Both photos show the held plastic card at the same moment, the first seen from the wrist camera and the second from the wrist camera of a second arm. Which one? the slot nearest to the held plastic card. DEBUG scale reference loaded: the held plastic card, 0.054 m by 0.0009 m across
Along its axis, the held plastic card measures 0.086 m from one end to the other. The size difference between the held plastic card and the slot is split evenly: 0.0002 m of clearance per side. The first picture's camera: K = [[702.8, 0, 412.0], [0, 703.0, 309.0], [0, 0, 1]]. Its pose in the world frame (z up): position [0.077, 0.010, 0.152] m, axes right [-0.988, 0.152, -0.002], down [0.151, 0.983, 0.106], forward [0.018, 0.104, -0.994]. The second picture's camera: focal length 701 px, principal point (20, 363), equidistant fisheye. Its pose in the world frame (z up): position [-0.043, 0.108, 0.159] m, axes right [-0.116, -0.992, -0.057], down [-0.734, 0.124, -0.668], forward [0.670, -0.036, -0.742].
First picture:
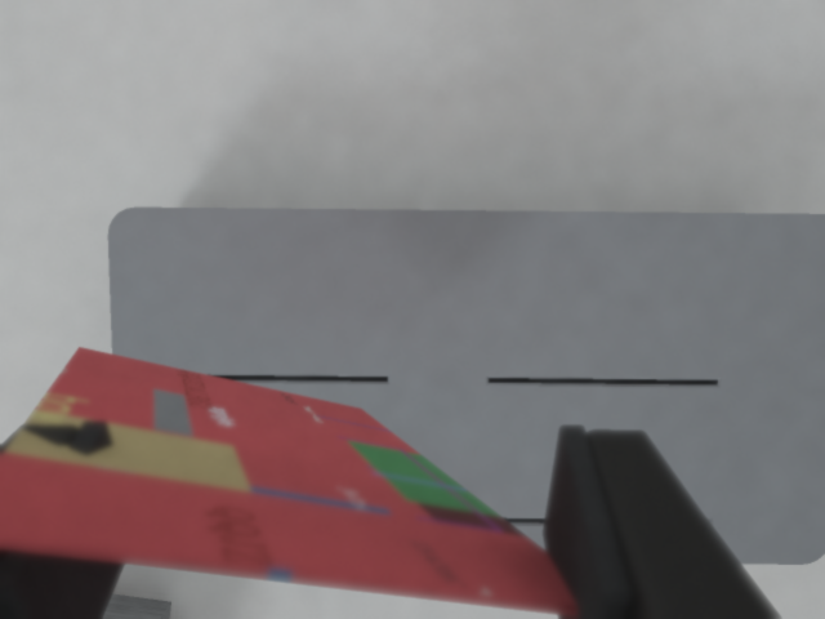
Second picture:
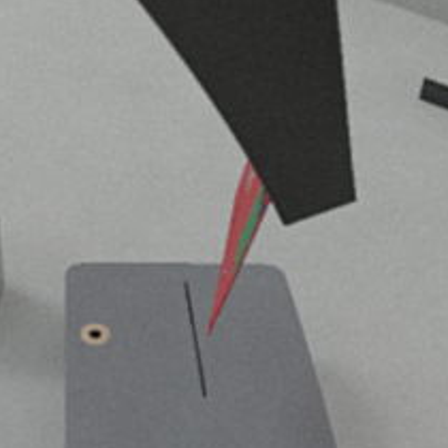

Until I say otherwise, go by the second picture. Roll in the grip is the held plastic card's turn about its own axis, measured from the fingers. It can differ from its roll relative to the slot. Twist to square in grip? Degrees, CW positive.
-16°
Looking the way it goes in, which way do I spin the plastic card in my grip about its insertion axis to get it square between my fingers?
Counterclockwise
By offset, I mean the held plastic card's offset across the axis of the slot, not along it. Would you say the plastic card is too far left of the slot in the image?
No
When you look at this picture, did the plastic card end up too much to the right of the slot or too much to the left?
right
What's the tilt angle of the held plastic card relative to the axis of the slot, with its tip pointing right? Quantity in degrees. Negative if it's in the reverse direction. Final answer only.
-6
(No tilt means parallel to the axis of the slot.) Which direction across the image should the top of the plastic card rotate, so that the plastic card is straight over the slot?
Left
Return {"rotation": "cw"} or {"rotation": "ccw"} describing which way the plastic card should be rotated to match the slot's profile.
{"rotation": "ccw"}
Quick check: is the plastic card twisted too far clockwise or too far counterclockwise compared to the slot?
clockwise
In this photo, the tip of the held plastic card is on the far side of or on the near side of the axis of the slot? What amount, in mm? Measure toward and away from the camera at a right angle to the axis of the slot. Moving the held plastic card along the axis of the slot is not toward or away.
3.4 mm to the far side
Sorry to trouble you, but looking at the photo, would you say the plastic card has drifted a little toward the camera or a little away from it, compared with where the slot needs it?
away
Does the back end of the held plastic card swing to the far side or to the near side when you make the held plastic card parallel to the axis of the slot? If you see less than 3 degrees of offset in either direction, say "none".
far side
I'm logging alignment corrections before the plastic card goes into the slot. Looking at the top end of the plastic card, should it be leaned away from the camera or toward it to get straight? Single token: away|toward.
away
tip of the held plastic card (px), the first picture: (229, 381)
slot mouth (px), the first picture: (272, 378)
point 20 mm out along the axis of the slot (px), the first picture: (253, 398)
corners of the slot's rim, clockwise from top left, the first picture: (162, 374), (383, 377), (383, 382), (162, 379)
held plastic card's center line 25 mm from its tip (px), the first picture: (246, 410)
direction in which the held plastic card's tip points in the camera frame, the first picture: [-0.35, -0.08, 0.93]
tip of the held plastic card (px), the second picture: (223, 259)
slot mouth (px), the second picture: (195, 333)
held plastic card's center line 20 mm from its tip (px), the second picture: (237, 225)
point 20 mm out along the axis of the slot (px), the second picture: (202, 290)
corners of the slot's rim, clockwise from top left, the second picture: (184, 283), (187, 283), (206, 392), (202, 392)
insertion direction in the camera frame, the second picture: [0.06, 0.67, 0.74]
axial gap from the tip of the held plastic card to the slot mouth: 31.3 mm
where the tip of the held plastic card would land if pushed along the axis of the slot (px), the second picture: (210, 329)
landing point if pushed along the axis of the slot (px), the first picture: (264, 354)
